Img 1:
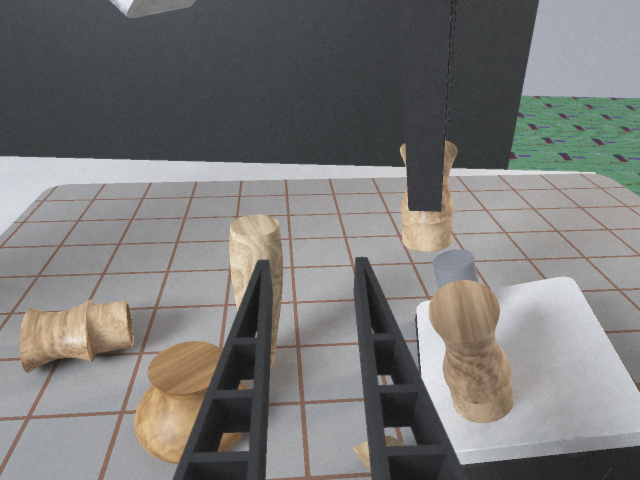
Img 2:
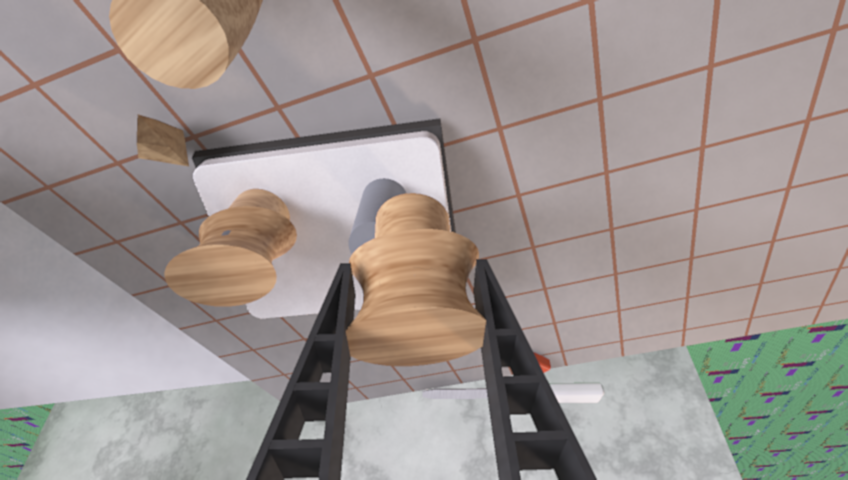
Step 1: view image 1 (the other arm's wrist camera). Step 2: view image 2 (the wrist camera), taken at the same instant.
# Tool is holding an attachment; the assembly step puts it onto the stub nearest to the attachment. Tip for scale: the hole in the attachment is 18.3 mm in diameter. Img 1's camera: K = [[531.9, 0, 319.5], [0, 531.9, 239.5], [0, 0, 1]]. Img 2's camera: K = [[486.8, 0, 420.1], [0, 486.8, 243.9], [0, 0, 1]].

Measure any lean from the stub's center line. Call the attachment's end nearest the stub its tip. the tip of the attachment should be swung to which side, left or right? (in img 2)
right
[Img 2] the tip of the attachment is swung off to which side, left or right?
left
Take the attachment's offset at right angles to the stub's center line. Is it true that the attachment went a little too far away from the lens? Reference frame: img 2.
No
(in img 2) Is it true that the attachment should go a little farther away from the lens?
Yes
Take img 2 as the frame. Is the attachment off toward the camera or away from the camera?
toward the camera
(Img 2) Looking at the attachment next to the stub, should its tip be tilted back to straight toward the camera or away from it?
Its tip should be tilted back away from the camera.
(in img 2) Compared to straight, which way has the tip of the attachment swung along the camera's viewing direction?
Toward the camera
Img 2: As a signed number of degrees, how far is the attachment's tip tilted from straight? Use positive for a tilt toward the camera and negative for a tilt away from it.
+11.8°
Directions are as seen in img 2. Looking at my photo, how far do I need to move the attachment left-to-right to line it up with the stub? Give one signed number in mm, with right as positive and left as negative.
-9.9 mm
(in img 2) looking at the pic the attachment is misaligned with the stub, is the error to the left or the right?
to the right
